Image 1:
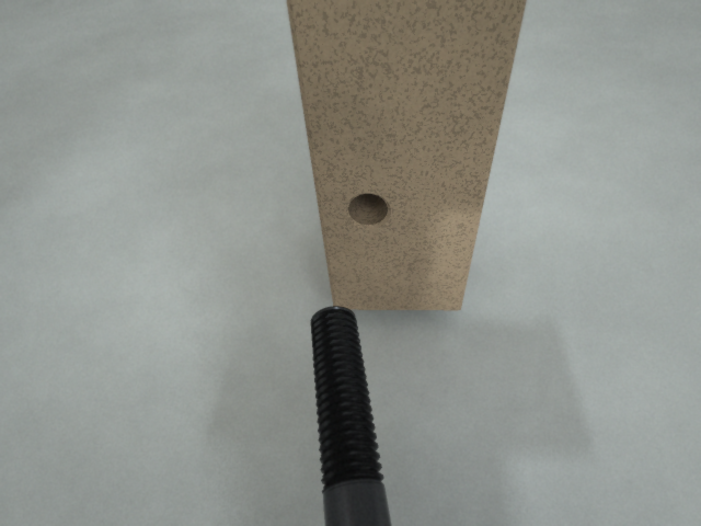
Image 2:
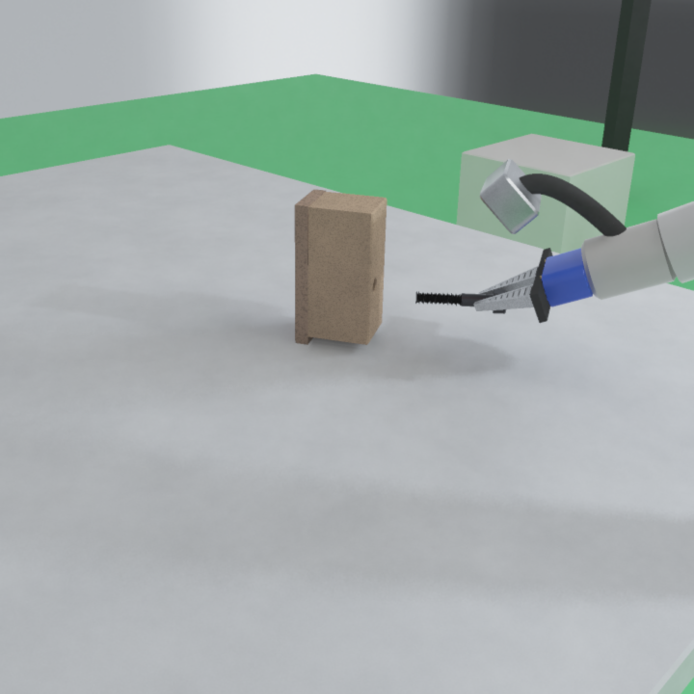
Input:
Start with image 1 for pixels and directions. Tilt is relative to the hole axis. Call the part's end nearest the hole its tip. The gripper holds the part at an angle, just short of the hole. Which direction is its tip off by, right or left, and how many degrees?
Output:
Left, 11 degrees
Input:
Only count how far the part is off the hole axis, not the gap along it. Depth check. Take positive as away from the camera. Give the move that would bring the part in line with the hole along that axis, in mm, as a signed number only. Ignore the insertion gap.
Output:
-3.4
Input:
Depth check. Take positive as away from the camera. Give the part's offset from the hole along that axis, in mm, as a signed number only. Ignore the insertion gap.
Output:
+3.4
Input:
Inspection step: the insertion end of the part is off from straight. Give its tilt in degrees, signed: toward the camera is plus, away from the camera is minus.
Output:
-2°
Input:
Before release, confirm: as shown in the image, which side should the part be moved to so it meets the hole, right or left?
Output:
Right
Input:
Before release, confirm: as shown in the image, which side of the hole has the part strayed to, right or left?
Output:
Left
